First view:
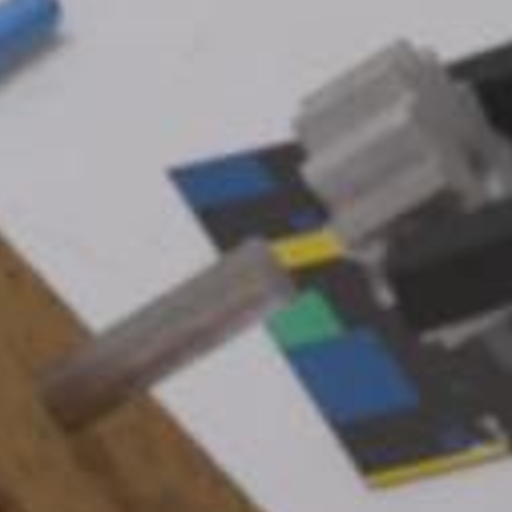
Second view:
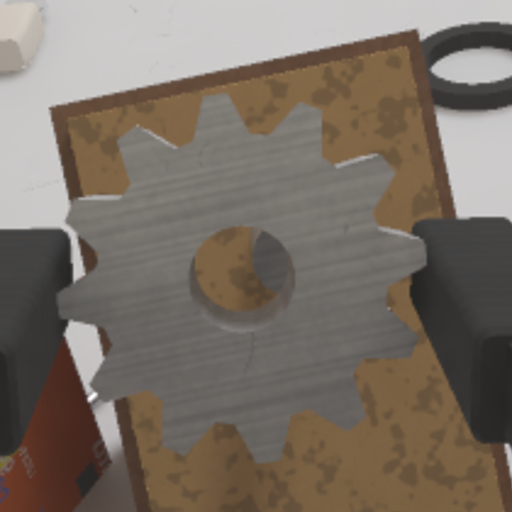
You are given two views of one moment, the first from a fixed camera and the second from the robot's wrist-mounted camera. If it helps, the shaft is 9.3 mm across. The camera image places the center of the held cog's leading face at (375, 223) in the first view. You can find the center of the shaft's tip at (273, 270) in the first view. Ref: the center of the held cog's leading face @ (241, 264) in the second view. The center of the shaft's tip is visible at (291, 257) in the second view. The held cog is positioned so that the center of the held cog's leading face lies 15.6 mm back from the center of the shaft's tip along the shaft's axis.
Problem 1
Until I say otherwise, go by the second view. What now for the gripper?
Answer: Shift the held cog 5.9 mm right. Then guide it straight on.
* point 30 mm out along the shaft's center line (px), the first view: (480, 144)
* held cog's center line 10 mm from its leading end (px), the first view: (445, 180)
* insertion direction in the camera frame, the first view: [-0.76, 0.51, 0.39]
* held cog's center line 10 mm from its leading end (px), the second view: (241, 274)
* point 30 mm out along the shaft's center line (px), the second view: (306, 284)
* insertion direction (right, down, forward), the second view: [0.00, -0.03, 1.00]
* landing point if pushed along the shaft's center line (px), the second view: (241, 253)
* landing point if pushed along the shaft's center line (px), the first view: (267, 288)
